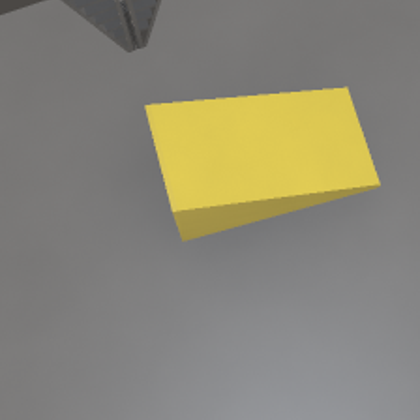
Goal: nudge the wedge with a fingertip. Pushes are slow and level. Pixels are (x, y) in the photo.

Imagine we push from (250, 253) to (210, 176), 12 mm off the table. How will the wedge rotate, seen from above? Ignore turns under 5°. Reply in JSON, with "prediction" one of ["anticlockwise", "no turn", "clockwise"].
{"prediction": "clockwise"}
